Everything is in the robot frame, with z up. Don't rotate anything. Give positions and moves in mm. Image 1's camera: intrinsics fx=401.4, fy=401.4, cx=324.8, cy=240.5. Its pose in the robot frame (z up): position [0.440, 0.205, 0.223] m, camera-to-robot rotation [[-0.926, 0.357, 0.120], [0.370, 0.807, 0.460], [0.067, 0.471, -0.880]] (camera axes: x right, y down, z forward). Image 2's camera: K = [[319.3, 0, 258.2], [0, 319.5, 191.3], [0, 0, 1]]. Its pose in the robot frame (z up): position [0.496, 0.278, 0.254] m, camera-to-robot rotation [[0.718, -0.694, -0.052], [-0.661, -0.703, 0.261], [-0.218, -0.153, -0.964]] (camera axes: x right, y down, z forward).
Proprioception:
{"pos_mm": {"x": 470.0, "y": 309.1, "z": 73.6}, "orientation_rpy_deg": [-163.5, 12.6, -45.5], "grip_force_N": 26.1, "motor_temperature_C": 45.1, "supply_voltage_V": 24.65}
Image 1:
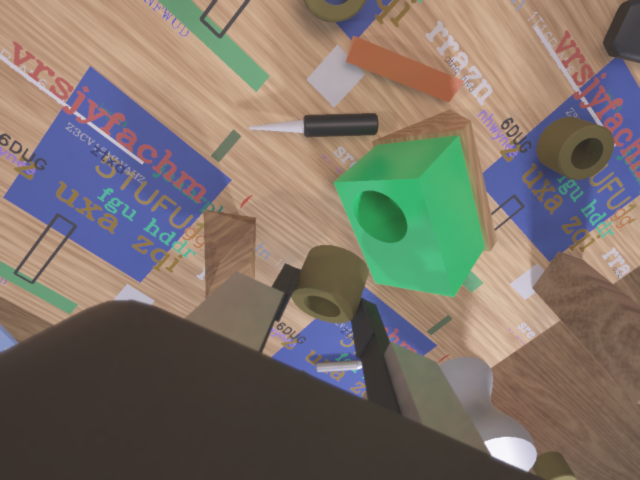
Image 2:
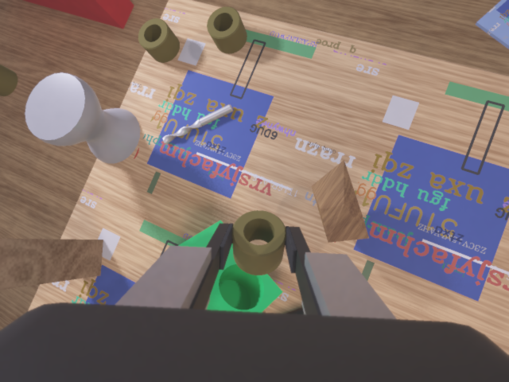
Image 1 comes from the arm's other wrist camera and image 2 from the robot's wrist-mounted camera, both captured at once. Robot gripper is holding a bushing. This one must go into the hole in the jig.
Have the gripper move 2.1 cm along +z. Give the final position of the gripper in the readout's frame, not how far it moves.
{"x": 470.0, "y": 309.1, "z": 94.6}

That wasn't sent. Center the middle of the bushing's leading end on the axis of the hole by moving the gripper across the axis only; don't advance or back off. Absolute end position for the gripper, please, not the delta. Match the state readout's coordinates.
{"x": 465.5, "y": 302.8, "z": 78.0}
